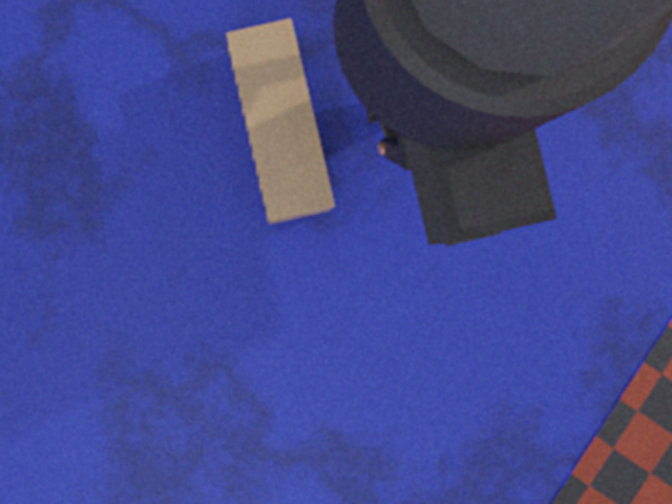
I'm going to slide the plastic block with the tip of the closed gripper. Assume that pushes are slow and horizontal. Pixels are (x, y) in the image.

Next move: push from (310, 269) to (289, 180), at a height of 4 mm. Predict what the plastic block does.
It slides along with almost no turn.
